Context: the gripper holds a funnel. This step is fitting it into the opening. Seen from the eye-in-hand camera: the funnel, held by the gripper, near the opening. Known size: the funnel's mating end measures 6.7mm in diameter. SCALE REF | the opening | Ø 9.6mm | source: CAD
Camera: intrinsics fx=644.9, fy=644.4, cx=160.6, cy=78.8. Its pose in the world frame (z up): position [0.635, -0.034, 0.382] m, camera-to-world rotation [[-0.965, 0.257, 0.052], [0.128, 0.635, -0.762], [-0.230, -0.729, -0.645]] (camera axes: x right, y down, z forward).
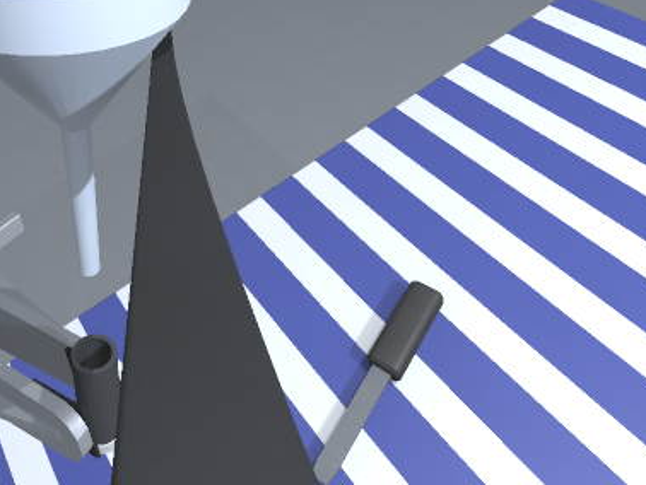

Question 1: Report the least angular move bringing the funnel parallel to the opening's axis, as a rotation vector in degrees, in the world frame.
[0, 0, 0]

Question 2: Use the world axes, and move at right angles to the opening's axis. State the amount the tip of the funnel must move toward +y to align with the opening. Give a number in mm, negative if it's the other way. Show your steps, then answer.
Move to the right ≈ -0.9 mm, along [-0.97, -0.04, -0.25]
Move away from the viewer ≈ -4.1 mm, along [0.08, -0.98, -0.15]
y: -0.9 × -0.04 + -4.1 × -0.98 = 4.1 mm
=> 4.1

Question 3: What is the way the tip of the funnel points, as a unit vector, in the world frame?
[0.24, 0.17, -0.96]

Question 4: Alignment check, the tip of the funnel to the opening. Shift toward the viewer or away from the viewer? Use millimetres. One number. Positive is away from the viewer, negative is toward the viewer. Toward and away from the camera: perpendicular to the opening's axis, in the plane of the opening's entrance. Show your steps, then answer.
Tip at (89, 268), opening at (93, 353)
Gap along the axis ≈ 26.9 mm
Pushed straight in, it lands at (95, 340)
Its miss has a component of 12.9 px away from the viewer
Scale that way ≈ 3.18 px/mm
Offset = 12.9 / 3.18 = 4.1 mm
=> -4.1

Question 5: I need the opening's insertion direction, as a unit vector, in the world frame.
[0.24, 0.17, -0.96]

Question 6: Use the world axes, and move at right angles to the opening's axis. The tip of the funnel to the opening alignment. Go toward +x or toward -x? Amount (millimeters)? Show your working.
Move to the right ≈ -0.9 mm, along [-0.97, -0.04, -0.25]
Move away from the viewer ≈ -4.1 mm, along [0.08, -0.98, -0.15]
x: -0.9 × -0.97 + -4.1 × 0.08 = 0.5 mm
=> 0.5 mm +x
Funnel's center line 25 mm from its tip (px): (81, 190)
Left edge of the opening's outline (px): (75, 356)
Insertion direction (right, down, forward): [0.01, 0.87, 0.50]
